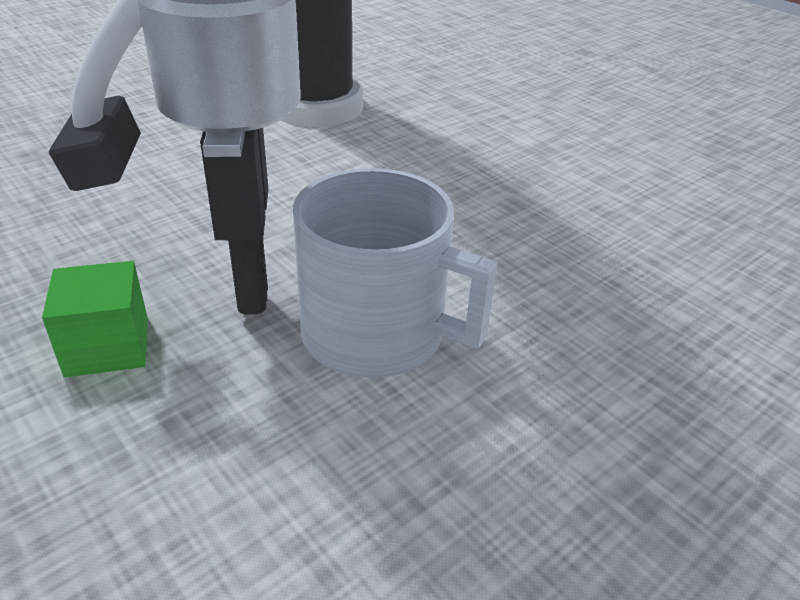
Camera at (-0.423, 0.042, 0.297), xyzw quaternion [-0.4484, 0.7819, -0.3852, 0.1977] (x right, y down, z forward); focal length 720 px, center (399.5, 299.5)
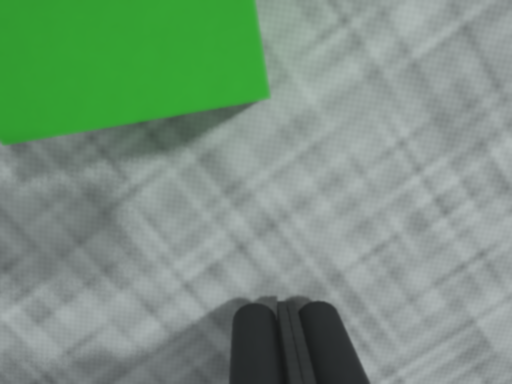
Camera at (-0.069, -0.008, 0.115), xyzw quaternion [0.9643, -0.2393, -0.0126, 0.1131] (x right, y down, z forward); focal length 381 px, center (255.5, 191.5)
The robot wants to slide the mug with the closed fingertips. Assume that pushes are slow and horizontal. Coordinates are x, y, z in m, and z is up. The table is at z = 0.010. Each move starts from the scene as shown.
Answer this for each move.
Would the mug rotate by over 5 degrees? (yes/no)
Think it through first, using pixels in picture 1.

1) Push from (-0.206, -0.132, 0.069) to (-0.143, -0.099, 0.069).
Center of mass: (381, 284)
Path: (456, 311) to (338, 264)
Looking along the push, its line passes 0.025 m left of the center of mass.
Pushing on the left turns it clockwise.
Answer: yes

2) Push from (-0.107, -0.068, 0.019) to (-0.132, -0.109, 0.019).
Center of mass: (381, 284)
Path: (264, 316) to (345, 318)
The line of the push goes through the center of mass.
That leaves almost no lever to turn it.
Answer: no
